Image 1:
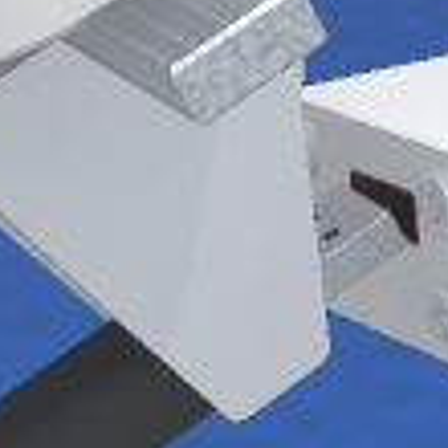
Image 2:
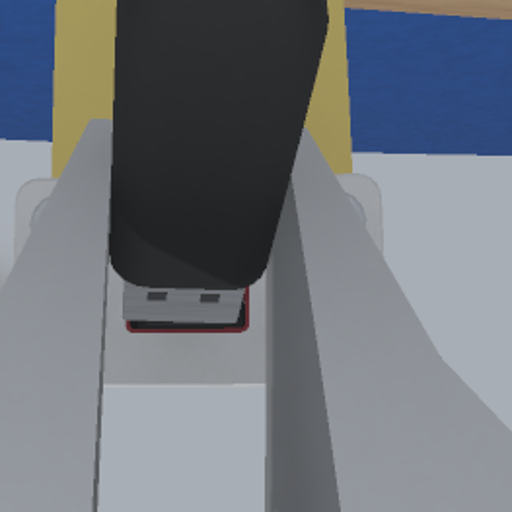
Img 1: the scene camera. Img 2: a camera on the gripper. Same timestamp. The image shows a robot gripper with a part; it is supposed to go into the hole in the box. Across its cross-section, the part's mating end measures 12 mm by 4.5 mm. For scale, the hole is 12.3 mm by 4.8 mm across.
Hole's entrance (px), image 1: (383, 206)
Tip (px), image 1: (374, 213)
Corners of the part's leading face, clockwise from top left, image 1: (340, 181), (390, 210), (409, 246), (359, 215)
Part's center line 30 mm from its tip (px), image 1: (135, 384)
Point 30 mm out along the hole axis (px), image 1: (121, 269)
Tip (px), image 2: (179, 304)
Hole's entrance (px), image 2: (187, 306)
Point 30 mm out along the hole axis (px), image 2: (175, 286)
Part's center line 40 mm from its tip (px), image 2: (215, 52)
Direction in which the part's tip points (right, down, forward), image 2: [-0.04, 0.68, 0.74]
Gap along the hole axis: 0.0015 m
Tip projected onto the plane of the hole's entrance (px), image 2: (180, 304)
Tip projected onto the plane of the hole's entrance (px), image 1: (387, 210)

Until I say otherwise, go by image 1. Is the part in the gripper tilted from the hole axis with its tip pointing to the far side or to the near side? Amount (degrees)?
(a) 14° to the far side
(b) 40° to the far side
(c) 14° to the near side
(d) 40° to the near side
c

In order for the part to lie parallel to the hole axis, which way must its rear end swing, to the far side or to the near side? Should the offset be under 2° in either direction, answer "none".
Near side

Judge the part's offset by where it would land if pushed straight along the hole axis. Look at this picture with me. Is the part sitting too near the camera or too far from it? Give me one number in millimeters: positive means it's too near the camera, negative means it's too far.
+0.7 mm

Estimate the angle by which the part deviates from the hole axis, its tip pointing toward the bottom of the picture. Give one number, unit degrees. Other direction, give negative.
-21

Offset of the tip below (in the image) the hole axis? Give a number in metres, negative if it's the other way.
0.0004

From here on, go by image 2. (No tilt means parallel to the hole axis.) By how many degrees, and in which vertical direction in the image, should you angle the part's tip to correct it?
25° up

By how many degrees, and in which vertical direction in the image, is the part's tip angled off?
25° down
